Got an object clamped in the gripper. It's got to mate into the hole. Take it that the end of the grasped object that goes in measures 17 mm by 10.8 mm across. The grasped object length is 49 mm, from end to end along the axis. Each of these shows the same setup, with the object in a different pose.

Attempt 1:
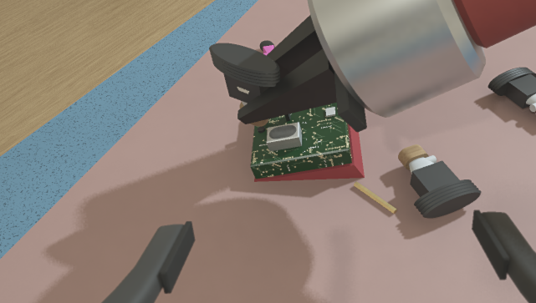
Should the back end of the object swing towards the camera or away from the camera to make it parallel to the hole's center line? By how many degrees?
Away, 15 degrees
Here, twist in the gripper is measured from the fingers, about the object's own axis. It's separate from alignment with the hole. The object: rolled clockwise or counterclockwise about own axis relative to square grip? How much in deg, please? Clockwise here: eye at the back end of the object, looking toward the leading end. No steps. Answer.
Clockwise, 28 degrees

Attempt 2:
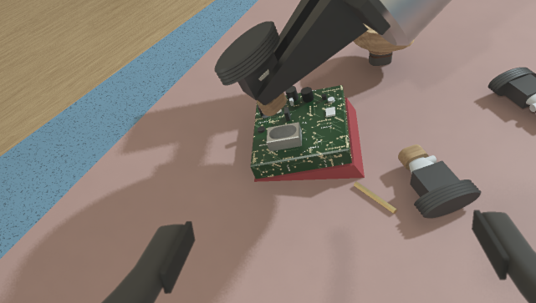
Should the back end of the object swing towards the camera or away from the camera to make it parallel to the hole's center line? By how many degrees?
Away, 12 degrees
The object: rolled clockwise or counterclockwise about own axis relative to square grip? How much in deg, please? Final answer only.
Counterclockwise, 23 degrees
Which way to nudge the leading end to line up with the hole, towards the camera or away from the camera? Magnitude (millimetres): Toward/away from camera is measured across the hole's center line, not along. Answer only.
Towards, 1.8 mm

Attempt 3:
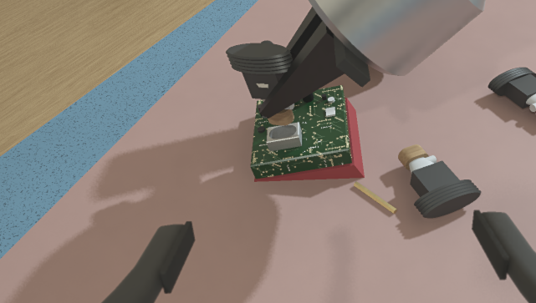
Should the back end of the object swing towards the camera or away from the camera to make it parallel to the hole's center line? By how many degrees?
Towards, 1 degree
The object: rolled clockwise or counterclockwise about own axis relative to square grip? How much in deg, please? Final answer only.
Clockwise, 24 degrees
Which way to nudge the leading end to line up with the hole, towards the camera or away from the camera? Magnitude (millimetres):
Towards, 4.6 mm

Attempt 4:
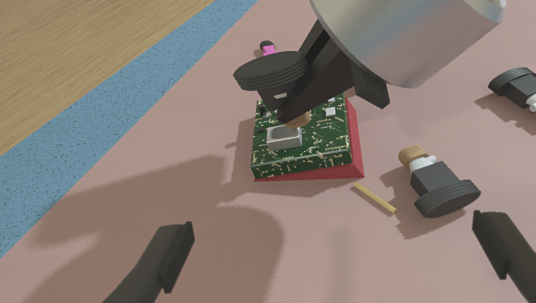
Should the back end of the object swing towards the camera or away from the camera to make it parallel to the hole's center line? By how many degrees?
Away, 9 degrees
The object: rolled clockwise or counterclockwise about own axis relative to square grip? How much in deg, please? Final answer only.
0 degrees
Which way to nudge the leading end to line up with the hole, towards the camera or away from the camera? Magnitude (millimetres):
Towards, 0.3 mm

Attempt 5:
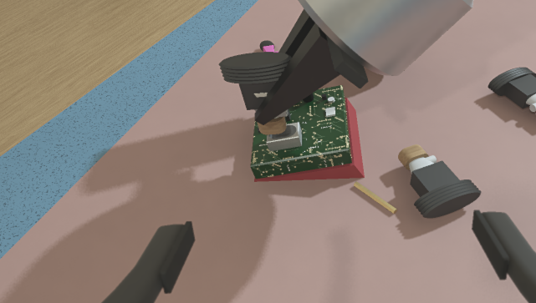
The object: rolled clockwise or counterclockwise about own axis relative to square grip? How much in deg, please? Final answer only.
Clockwise, 10 degrees
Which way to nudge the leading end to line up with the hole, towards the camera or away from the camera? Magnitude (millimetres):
Towards, 2.2 mm

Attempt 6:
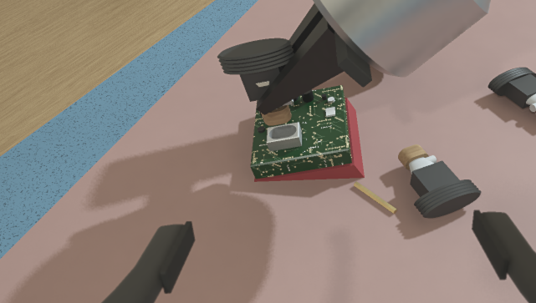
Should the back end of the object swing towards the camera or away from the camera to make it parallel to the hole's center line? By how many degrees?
0 degrees
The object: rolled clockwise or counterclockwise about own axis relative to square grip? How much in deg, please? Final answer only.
0 degrees
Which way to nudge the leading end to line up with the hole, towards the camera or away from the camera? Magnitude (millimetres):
0.0 mm
